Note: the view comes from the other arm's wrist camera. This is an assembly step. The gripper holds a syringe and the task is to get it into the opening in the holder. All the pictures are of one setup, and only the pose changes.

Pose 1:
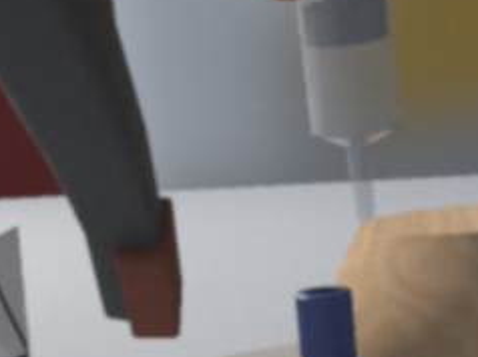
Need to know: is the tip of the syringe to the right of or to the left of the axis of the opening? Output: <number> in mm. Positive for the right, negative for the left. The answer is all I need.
8.4
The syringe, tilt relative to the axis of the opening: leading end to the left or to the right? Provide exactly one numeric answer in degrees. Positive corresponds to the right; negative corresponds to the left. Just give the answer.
2
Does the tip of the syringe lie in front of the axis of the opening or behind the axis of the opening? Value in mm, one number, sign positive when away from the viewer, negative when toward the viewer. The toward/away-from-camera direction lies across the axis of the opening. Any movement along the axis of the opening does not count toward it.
5.3
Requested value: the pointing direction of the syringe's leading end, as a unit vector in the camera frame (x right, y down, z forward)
[0.13, 0.91, 0.39]
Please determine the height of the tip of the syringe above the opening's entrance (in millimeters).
11.2 mm

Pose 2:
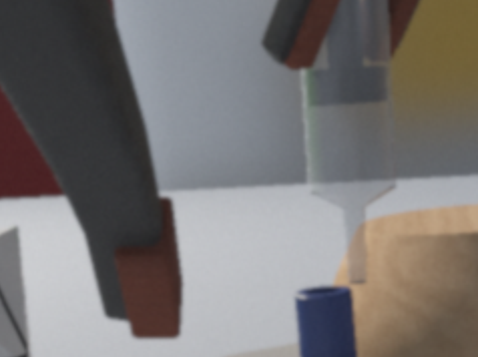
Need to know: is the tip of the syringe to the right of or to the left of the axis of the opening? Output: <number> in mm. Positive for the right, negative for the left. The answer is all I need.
6.2
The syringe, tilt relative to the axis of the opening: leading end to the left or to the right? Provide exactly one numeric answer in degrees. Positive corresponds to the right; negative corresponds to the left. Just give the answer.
-1
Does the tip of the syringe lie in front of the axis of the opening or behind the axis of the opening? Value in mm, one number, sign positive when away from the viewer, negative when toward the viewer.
4.0
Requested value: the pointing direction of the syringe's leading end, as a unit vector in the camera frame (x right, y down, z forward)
[0.07, 0.97, 0.21]
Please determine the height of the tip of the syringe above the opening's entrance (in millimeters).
0.2 mm

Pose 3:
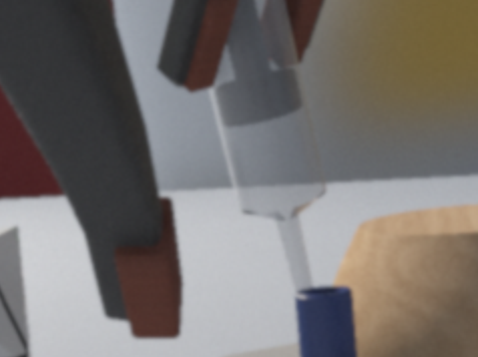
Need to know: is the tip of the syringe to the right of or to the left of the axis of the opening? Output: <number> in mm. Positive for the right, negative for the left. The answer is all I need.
-3.3
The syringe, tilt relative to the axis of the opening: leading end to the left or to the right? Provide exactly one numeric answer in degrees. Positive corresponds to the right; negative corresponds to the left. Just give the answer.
8
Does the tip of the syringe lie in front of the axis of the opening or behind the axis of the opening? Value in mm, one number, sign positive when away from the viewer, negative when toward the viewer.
0.9
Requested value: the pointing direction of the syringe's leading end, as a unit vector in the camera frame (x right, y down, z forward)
[0.23, 0.91, 0.35]
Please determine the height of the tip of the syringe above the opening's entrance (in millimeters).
0.5 mm

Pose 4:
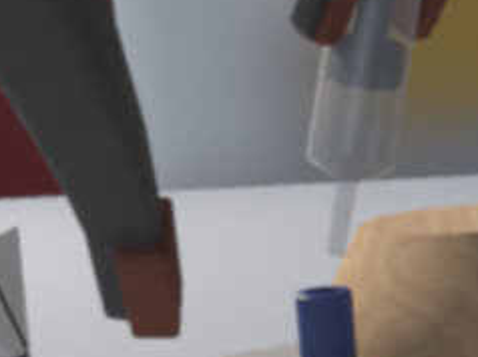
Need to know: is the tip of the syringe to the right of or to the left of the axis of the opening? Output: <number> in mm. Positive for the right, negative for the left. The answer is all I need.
2.5
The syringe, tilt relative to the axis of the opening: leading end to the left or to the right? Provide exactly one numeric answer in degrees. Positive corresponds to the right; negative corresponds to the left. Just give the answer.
-14
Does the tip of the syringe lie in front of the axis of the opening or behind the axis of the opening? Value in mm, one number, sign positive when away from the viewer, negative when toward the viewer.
0.4
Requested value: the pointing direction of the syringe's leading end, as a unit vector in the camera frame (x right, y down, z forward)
[-0.16, 0.99, 0.00]
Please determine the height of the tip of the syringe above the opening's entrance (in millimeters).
5.9 mm

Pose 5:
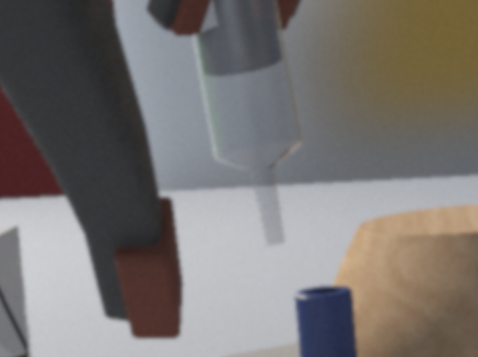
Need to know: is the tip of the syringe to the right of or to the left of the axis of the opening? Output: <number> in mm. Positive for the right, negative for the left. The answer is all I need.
-7.5
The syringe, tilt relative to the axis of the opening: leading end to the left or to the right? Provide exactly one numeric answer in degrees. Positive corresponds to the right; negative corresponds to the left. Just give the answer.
5
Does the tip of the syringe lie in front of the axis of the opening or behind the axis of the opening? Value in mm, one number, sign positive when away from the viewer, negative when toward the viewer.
-1.4
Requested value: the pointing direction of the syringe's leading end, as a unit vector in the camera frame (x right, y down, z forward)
[0.18, 0.98, 0.05]
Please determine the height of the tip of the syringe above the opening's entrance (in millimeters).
8.9 mm

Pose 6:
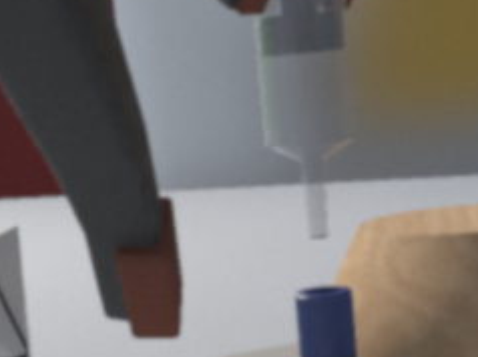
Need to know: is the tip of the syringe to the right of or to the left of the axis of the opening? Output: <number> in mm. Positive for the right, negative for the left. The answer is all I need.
0.0
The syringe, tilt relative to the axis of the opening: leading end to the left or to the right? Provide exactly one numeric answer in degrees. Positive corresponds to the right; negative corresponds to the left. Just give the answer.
0
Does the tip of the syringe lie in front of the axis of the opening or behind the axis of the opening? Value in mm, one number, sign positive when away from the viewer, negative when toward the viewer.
0.0
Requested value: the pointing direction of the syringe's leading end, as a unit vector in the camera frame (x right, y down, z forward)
[0.09, 0.97, 0.23]
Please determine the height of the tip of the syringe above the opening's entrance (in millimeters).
9.3 mm

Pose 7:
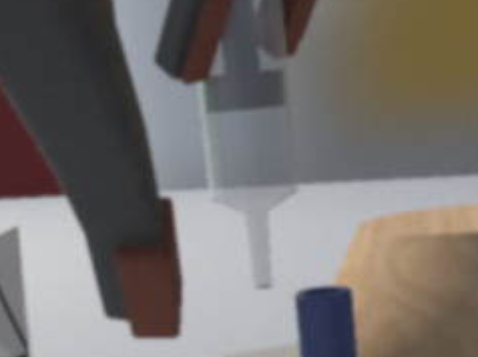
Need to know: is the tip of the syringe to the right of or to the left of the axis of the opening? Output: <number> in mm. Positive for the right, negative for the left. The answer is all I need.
-10.4
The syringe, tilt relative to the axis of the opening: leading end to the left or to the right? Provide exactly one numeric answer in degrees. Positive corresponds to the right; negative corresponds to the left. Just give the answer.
0
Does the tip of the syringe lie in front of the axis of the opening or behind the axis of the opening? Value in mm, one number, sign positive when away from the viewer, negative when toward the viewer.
2.6
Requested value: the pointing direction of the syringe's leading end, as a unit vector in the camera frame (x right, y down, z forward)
[0.09, 0.97, 0.23]
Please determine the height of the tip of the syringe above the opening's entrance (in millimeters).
1.0 mm

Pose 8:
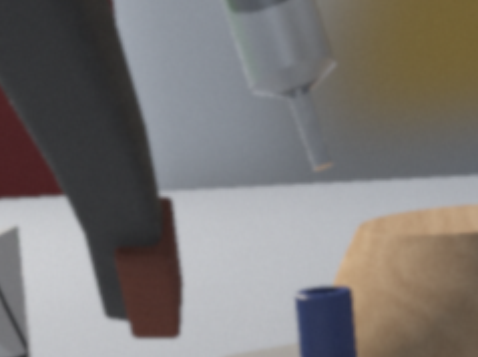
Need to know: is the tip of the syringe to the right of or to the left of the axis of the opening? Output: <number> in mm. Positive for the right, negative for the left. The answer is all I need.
1.7
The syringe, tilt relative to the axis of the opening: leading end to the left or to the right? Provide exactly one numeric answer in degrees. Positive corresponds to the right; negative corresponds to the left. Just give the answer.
13
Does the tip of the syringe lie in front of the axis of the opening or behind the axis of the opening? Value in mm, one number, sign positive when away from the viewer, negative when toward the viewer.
-0.3
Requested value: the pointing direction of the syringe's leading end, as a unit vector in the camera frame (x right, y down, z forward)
[0.31, 0.95, -0.04]
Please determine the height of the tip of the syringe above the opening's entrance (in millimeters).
21.3 mm
